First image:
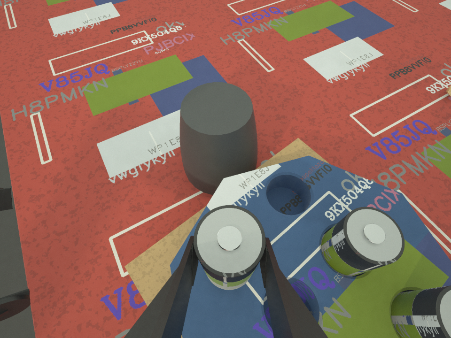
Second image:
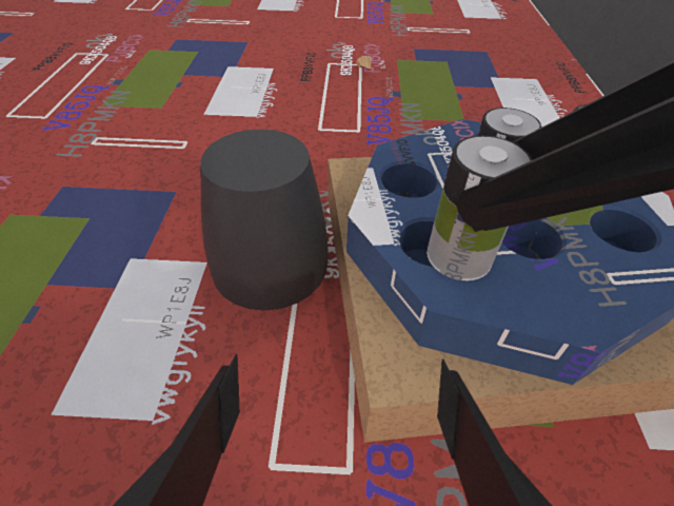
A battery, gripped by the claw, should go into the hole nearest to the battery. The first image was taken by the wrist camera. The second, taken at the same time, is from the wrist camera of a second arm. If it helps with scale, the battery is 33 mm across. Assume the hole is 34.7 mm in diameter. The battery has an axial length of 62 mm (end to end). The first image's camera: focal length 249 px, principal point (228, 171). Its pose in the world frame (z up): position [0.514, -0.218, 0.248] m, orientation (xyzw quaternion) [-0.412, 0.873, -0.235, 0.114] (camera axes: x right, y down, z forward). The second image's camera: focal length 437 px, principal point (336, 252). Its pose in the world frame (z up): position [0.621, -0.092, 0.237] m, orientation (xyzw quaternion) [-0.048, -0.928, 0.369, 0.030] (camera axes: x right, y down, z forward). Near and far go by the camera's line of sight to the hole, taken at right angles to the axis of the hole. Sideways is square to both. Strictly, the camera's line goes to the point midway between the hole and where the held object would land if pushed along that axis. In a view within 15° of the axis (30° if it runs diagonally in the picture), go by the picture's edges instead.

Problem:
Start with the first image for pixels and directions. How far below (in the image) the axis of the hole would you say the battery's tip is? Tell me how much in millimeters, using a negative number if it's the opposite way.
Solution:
16.6

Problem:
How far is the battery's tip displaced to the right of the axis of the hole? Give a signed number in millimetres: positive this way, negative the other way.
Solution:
-3.8

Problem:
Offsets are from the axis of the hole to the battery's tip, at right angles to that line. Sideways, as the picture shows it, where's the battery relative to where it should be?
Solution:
Too far left
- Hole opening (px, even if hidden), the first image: (234, 238)
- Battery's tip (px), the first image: (229, 262)
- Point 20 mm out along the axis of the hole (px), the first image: (234, 229)
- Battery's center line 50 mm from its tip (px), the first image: (229, 244)
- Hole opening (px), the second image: (432, 240)
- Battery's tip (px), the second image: (459, 256)
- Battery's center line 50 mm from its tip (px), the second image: (485, 177)
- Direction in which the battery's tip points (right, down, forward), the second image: [-0.03, 0.69, 0.72]
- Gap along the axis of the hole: 0.9 mm
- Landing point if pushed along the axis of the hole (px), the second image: (458, 257)
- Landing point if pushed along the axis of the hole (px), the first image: (229, 263)

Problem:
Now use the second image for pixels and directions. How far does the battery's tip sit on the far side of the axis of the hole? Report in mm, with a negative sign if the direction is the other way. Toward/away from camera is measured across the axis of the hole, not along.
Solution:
-7.3

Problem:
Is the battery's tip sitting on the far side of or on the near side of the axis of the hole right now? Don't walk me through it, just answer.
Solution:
Near side

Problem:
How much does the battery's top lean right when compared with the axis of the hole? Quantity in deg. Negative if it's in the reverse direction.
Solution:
0
